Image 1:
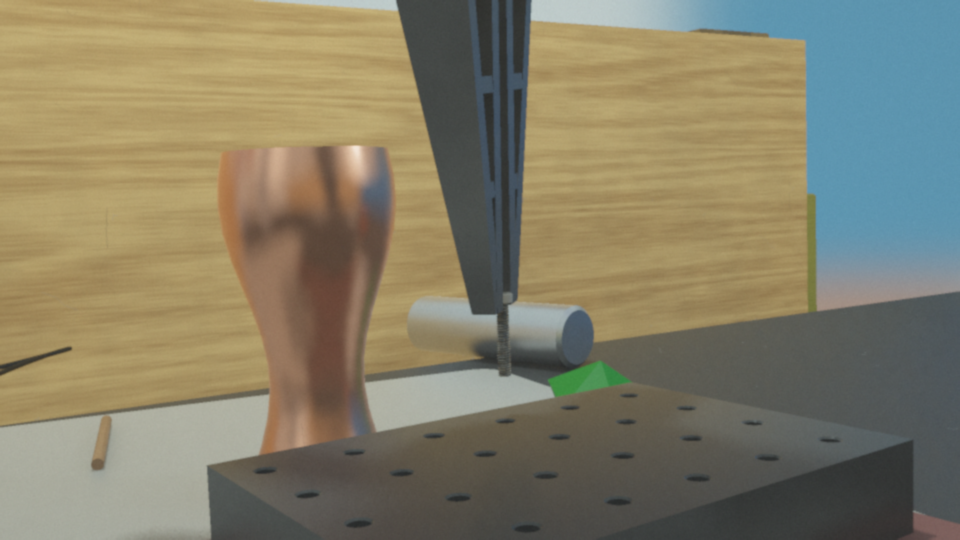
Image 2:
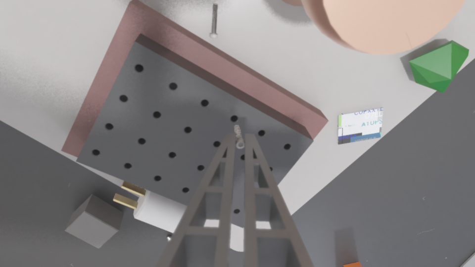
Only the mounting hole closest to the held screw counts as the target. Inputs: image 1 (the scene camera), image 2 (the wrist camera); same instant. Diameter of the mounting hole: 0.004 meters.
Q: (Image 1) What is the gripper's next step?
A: It's lined up and straight, so slide it straight in.

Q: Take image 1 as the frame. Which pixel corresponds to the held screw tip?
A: (504, 375)

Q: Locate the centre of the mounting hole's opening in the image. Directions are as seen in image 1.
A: (505, 420)

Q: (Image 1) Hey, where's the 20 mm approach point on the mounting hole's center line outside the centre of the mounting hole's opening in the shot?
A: (502, 332)

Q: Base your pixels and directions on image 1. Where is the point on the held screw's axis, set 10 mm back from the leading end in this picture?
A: (503, 331)

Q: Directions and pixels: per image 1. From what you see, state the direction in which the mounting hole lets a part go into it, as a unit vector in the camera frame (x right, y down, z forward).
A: [0.04, 1.00, 0.08]

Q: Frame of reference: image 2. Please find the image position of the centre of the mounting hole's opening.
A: (234, 118)

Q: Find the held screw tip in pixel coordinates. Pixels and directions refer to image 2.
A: (236, 127)

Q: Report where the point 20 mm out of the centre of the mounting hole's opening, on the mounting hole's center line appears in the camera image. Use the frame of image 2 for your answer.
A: (238, 136)

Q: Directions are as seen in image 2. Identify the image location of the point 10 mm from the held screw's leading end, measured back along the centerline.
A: (238, 136)

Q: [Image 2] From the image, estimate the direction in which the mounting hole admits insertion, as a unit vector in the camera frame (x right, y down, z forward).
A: [-0.11, -0.48, 0.87]

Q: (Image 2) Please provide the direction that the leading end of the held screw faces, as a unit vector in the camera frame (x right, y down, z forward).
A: [-0.11, -0.48, 0.87]

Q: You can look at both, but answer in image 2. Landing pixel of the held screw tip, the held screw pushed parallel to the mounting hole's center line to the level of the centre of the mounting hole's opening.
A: (234, 119)

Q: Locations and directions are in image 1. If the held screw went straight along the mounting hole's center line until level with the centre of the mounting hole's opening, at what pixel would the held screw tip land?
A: (506, 420)
